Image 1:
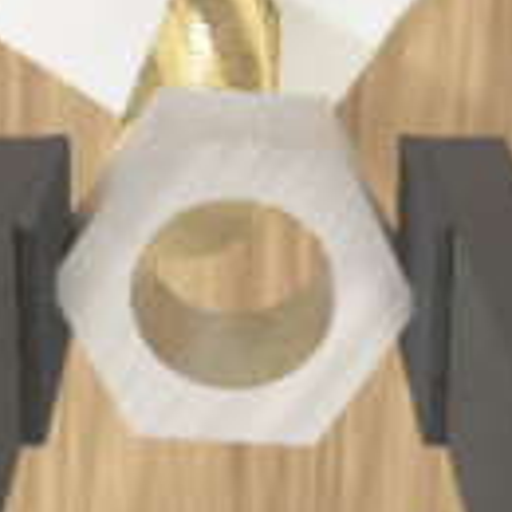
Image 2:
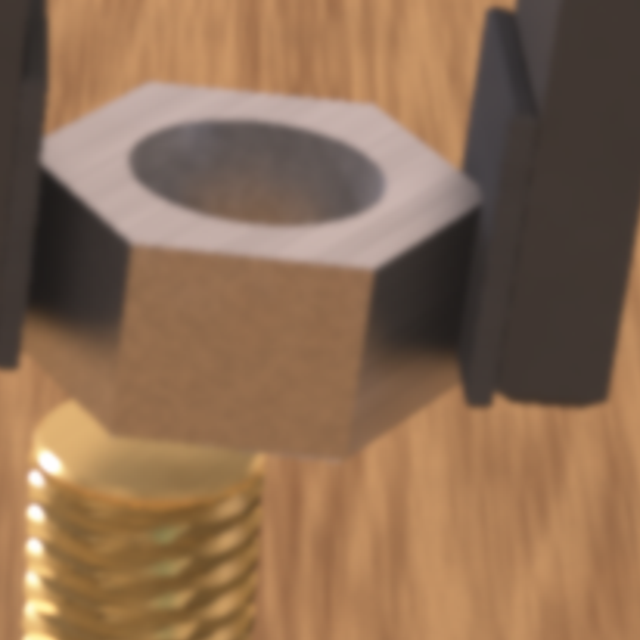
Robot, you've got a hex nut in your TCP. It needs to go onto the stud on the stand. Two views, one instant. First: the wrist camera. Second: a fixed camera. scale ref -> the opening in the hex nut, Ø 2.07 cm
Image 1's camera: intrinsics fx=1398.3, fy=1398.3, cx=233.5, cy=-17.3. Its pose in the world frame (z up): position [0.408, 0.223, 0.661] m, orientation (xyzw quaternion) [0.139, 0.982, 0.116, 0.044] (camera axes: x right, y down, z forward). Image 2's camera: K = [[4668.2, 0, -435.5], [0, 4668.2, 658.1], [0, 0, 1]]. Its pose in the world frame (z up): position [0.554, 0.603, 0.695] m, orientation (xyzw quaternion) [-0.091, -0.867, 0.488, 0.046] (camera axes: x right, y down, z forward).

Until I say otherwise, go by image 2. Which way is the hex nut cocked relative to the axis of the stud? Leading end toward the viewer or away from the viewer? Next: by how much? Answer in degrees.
Toward, 1°
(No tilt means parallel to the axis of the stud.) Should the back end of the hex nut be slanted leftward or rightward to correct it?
It should be slanted leftward.
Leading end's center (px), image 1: [233, 228]
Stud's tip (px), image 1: [184, 186]
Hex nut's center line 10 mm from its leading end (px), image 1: [233, 266]
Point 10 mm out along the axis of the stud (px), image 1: [176, 221]
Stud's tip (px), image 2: [149, 438]
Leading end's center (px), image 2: [231, 362]
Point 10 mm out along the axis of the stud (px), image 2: [156, 331]
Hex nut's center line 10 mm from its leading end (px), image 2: [246, 251]
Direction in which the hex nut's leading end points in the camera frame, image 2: [-0.05, 0.86, 0.50]
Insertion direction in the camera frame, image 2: [0.01, 0.85, 0.52]
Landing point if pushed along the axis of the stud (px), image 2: [225, 449]
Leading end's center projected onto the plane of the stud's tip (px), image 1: [237, 199]
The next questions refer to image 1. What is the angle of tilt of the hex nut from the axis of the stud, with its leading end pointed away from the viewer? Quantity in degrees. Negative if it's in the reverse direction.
+2
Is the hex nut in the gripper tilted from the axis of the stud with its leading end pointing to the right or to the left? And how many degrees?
Left, 3°
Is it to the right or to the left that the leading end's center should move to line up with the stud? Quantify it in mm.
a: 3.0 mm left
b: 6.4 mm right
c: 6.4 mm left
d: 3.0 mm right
c
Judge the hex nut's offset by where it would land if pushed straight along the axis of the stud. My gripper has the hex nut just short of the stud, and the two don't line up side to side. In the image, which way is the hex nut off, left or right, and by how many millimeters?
Right, 6.4 mm
